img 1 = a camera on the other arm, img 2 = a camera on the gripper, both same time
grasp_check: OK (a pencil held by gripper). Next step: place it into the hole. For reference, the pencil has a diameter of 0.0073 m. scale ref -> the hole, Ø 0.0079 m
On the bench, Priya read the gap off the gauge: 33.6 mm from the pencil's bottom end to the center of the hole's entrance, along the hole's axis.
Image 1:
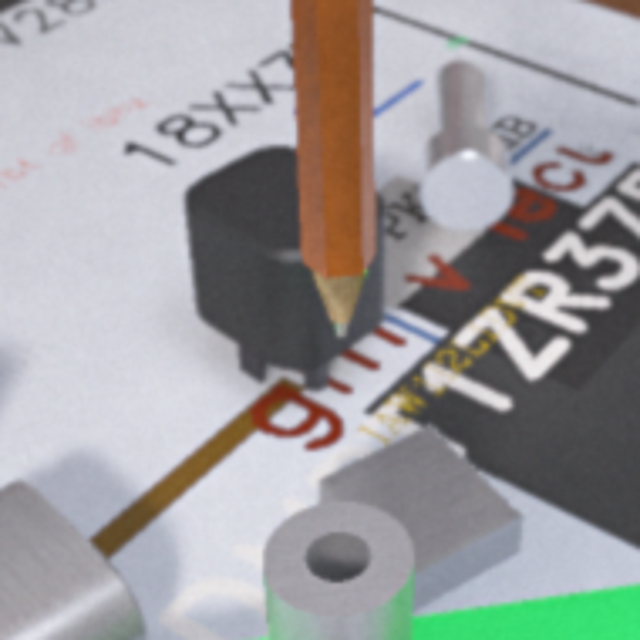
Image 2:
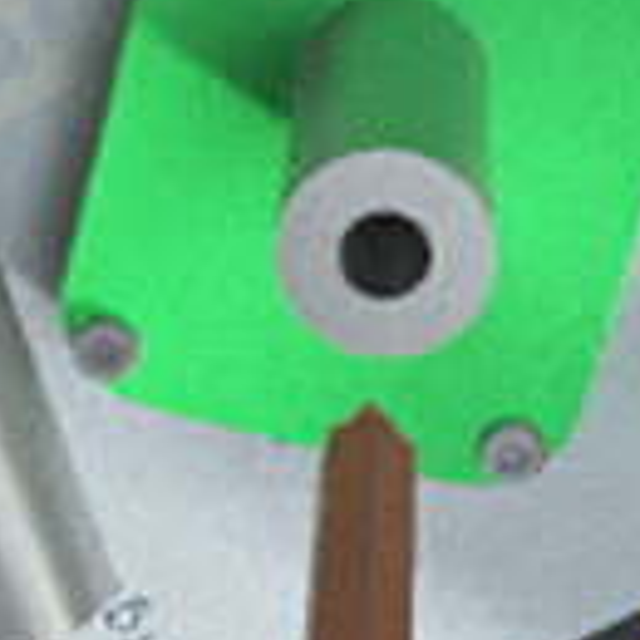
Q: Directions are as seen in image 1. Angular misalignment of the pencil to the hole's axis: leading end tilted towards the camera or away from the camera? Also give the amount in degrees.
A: 0.0°
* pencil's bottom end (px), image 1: [341, 335]
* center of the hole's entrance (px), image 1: [338, 556]
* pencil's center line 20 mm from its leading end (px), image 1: [336, 174]
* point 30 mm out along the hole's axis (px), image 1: [331, 367]
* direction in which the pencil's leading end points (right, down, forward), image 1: [-0.06, 0.77, 0.64]
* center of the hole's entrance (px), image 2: [384, 255]
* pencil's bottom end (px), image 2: [369, 402]
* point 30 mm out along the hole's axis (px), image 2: [377, 401]
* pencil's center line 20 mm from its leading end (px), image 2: [363, 520]
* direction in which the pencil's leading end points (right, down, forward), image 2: [-0.01, -0.37, 0.93]
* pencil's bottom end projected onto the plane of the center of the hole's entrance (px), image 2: [378, 239]
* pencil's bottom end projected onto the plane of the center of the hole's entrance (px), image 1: [347, 550]
